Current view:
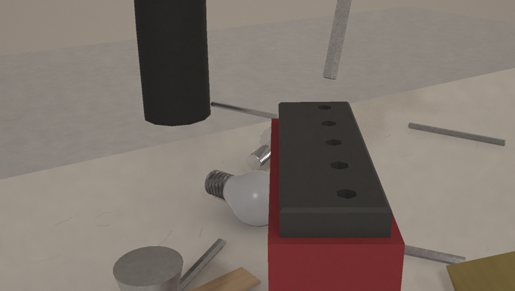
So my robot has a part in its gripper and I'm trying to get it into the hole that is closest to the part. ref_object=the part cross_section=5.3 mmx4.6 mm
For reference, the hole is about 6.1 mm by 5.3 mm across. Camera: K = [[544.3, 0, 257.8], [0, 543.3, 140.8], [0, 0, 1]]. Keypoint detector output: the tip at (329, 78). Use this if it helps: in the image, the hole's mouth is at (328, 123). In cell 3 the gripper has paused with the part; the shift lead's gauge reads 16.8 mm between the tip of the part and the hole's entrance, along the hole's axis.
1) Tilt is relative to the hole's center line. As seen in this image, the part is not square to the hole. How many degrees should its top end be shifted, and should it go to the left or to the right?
9 degrees, to the left
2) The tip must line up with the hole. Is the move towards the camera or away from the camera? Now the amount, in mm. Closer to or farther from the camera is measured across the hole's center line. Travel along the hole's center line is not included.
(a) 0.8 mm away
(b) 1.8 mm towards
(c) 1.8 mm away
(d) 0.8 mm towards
b
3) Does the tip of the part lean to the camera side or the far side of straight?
It leans to the camera side, by 9°.
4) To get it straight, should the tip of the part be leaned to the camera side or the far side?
Lean it 9° to the far side.
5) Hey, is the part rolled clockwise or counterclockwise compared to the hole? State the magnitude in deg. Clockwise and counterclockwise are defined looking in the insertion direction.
Can't tell exactly from this view: probably between 19° clockwise and 13° counterclockwise. A closer look or another angle would help.
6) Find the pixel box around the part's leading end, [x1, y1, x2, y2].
[322, 76, 335, 79]
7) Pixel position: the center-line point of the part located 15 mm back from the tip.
(337, 36)
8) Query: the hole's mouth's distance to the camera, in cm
20.3 cm
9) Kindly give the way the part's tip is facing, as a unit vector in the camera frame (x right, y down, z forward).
[-0.16, 0.96, 0.24]
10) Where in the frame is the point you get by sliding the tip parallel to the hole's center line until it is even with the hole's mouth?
(328, 121)
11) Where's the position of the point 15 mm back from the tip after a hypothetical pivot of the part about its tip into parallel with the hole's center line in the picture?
(330, 36)
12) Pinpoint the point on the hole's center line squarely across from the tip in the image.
(329, 79)
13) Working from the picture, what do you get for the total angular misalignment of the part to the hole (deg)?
13
